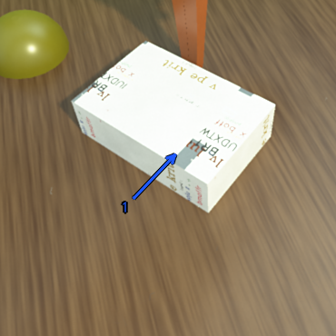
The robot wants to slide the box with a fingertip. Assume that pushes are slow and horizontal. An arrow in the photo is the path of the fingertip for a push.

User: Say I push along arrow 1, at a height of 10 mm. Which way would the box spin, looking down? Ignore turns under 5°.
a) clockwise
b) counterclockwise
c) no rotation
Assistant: b
